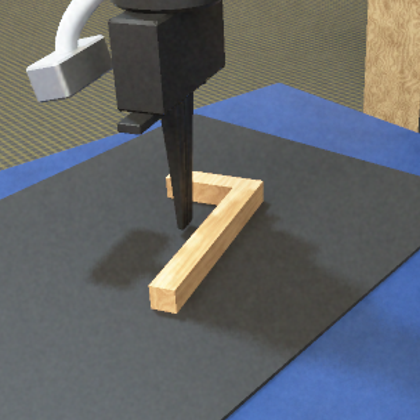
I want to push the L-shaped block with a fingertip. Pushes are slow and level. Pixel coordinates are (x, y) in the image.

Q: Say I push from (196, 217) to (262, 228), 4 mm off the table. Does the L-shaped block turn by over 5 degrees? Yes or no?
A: Yes
